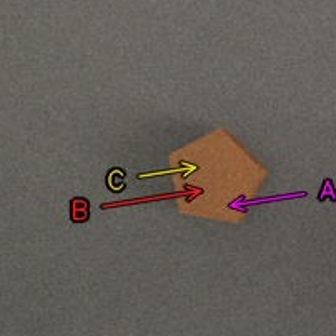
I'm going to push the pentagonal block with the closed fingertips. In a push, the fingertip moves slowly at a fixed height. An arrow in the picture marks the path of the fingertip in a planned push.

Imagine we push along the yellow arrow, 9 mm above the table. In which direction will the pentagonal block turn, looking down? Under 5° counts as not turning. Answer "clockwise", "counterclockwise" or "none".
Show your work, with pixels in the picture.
The push goes from (139, 176) to (195, 167).
In the picture, it goes mostly right.
The center of mass is at (217, 177).
The push's line passes above the center of mass.
Pushing right, above the center of mass, turns it clockwise.
Answer: clockwise
